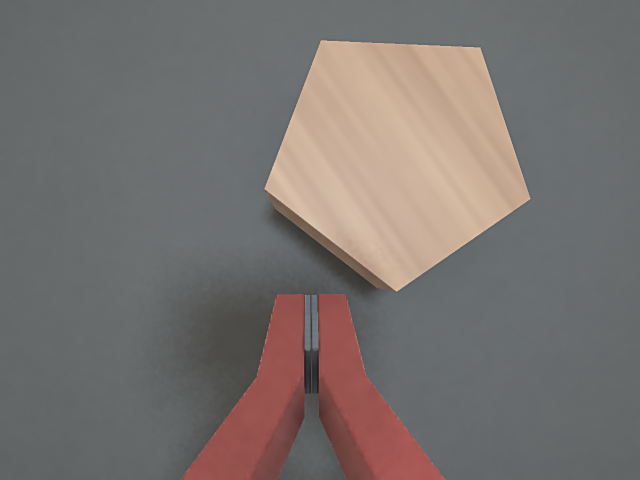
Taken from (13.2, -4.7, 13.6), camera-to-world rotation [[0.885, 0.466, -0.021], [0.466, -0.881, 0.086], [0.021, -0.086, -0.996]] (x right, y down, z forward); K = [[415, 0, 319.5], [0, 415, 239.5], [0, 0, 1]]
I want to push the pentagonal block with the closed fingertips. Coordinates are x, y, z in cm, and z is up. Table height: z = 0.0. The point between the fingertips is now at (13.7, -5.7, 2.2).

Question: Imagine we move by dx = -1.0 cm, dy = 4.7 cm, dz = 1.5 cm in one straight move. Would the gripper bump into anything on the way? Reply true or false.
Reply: true

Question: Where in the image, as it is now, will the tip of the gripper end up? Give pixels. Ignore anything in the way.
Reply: (365, 131)

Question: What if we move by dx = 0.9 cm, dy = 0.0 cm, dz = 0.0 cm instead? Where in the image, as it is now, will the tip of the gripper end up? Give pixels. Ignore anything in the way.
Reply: (340, 330)
